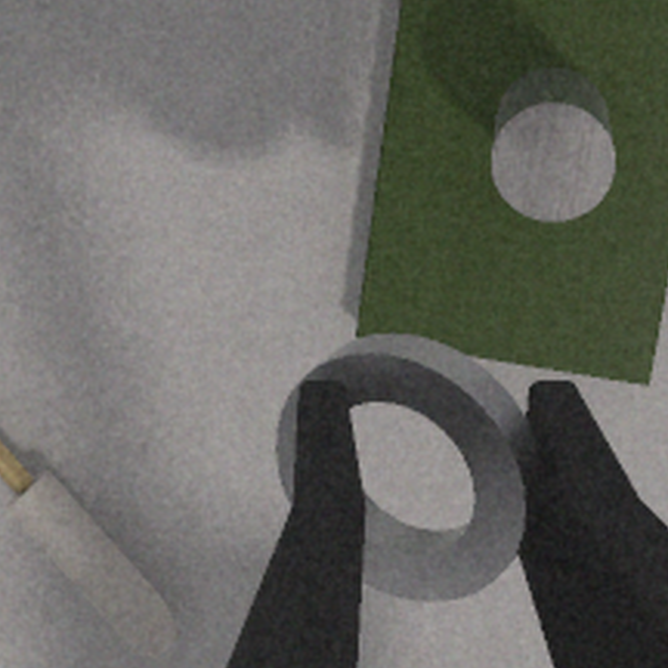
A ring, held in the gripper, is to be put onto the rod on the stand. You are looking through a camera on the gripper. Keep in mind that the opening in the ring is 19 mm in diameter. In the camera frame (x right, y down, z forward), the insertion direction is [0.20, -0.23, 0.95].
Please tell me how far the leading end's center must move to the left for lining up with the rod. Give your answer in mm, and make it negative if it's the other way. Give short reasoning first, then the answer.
Leading end at (418, 456), rod at (552, 162)
Gap along the axis ≈ 44.9 mm
Pushed straight on, it lands at (440, 334)
Its miss has a component of 94.5 px to the left
Scale that way ≈ 7.4 px/mm
Offset = 94.5 / 7.4 = 12.8 mm
Answer: -12.8
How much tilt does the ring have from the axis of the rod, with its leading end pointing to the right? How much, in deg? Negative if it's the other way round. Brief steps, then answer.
Leading end at (418, 456)
10 mm back along its center line: (380, 495)
If it were straight, that would be at (411, 490)
The difference has a component of 31.1 px to the left
At about 9.14 px/mm, that's 31.1 / 9.14 = 3.4 mm
Its rear end leans asin(3.4 / 10) = 20° that way, so its leading end points to the right
Answer: +20
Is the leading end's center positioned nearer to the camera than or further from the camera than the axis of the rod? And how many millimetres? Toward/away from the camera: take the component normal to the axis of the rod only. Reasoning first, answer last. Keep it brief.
Leading end at (418, 456), rod at (552, 162)
Gap along the axis ≈ 44.9 mm
Pushed straight on, it lands at (440, 334)
Its miss has a component of 182.9 px further from the camera
Scale that way ≈ 7.01 px/mm
Offset = 182.9 / 7.01 = 26.1 mm
Answer: 26.1 mm further
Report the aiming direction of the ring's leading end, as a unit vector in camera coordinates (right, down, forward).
[0.53, -0.31, 0.79]
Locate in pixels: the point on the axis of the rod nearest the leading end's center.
(554, 251)
